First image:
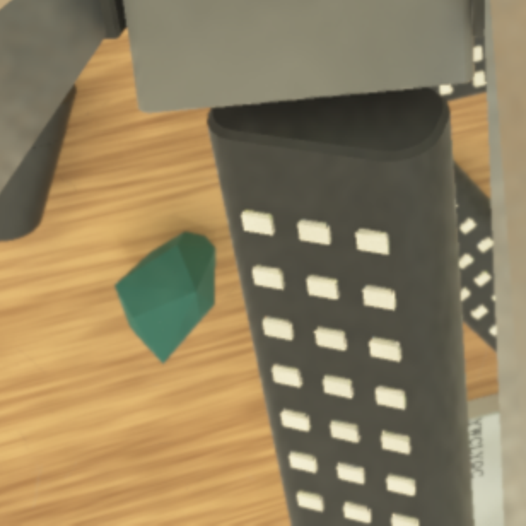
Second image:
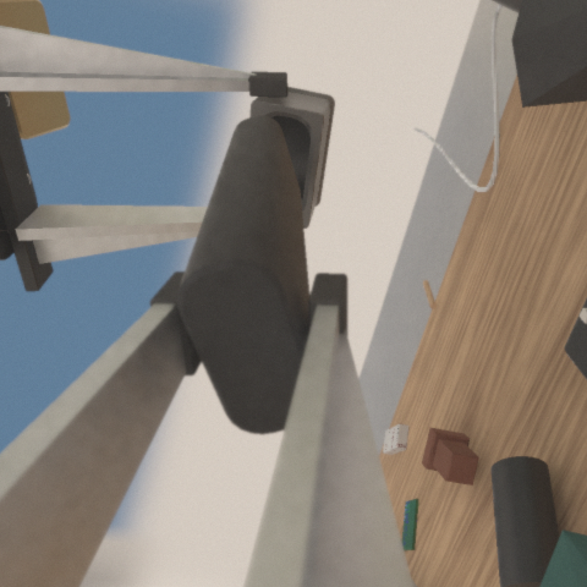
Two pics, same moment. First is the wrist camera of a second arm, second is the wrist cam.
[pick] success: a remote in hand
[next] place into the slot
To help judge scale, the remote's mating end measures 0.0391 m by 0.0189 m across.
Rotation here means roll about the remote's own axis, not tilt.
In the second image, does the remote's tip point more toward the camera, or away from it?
away
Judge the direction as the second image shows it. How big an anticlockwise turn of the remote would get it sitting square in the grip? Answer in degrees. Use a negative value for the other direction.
-13.3
